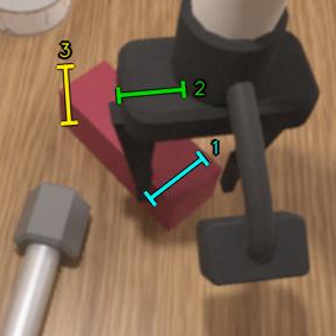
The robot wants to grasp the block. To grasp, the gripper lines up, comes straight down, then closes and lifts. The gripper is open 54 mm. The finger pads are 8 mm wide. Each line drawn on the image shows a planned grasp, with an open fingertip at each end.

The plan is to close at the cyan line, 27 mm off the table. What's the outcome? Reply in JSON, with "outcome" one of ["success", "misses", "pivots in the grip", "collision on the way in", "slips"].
{"outcome": "success"}
